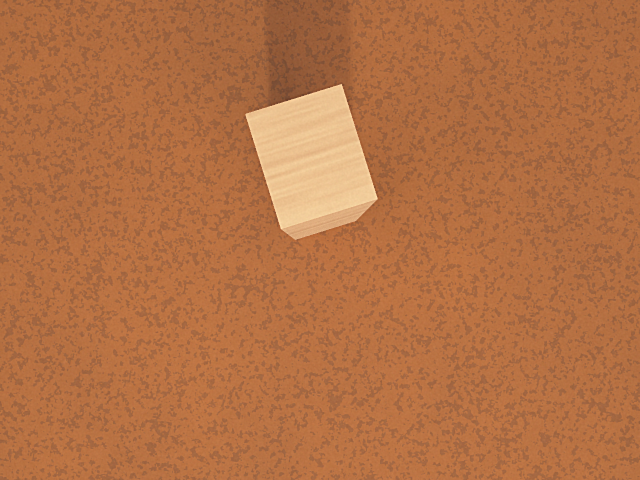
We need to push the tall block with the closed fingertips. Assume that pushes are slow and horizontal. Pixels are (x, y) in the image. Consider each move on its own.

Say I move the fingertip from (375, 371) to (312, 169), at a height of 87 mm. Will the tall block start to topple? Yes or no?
Yes

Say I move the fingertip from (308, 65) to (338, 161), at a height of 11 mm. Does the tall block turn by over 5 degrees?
Yes.
